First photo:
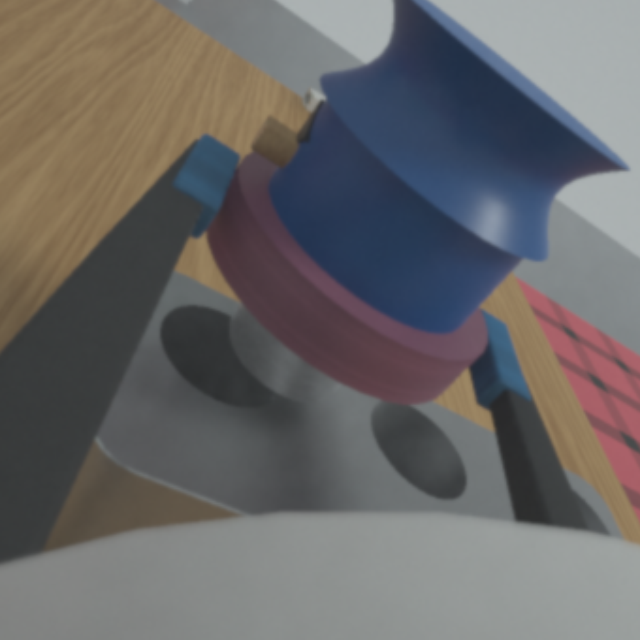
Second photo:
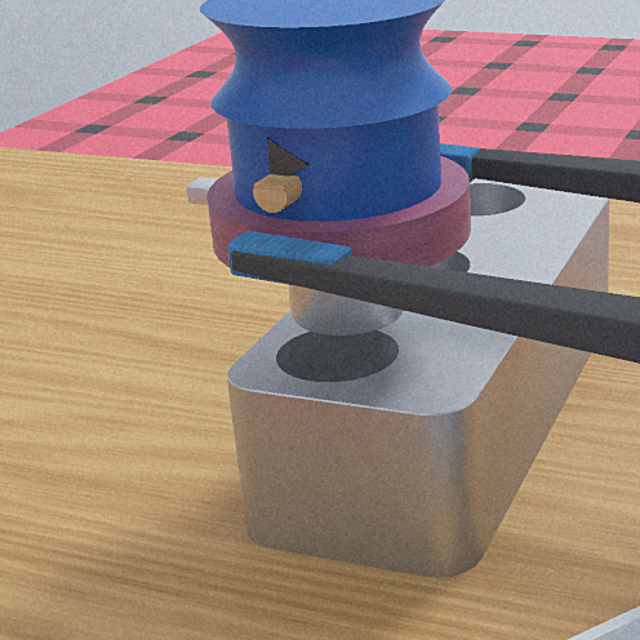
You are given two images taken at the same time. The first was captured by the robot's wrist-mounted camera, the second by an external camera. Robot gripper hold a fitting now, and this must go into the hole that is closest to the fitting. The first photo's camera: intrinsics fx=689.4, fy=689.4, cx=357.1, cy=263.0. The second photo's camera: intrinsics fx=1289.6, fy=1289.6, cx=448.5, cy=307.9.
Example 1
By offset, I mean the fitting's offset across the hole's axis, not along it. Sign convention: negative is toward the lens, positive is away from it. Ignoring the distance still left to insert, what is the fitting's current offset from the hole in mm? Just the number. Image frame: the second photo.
10.5
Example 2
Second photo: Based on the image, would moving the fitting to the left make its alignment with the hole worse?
No
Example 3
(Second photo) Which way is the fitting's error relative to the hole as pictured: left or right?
Right
